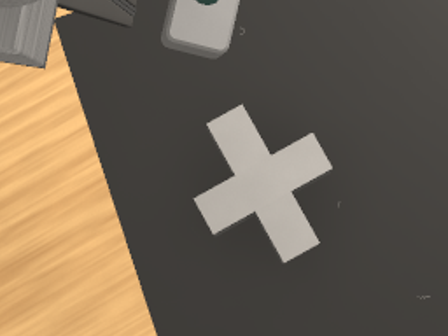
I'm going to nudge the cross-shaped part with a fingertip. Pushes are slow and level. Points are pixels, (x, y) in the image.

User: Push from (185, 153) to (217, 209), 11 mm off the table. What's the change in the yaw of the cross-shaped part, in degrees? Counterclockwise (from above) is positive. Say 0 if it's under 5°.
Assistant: 18

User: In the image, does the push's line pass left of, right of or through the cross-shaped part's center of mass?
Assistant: Left of it

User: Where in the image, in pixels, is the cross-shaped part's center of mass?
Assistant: (262, 185)

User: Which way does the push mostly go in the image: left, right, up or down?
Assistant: down
